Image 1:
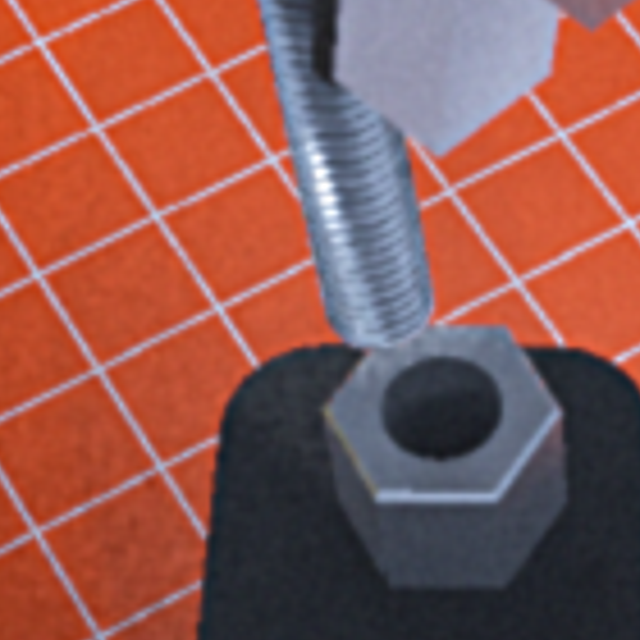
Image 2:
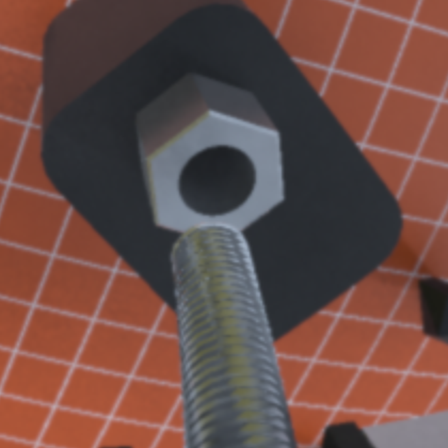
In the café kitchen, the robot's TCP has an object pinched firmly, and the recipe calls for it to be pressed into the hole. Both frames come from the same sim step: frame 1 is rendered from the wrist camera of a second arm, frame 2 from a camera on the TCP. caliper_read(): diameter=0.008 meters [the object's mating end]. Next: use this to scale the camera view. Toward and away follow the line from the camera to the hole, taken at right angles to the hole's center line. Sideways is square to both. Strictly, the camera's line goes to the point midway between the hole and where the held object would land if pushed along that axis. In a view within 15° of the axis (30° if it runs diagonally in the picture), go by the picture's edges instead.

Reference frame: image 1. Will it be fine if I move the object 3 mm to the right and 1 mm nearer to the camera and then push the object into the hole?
No. Swing the object's back end 6 degrees nearer to the camera, pivoting on its leading end. Then make that move, and guide it straight in.
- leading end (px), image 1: [380, 309]
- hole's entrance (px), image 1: [441, 407]
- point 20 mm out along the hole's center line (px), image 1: [423, 256]
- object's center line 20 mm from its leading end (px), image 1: [343, 122]
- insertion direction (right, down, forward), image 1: [-0.01, 0.56, 0.83]
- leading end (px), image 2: [210, 253]
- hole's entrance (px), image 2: [217, 181]
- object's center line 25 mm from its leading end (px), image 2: [234, 408]
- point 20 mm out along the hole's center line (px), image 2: [256, 273]
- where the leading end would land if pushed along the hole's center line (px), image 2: [190, 197]
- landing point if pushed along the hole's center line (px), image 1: [394, 403]
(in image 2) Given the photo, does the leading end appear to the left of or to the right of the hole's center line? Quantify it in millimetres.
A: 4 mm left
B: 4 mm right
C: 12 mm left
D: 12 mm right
A
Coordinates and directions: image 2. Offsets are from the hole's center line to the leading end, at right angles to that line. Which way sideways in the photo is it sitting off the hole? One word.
left
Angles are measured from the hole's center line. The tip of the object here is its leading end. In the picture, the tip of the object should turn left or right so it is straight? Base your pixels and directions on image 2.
left
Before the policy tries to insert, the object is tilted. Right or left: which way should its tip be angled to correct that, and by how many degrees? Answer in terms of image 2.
Left, 4 degrees
